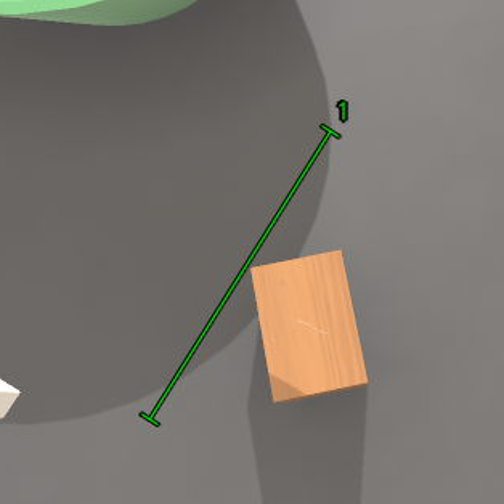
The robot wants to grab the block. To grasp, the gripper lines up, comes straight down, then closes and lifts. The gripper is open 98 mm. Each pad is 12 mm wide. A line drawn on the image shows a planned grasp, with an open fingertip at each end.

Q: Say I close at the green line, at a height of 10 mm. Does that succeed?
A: No.
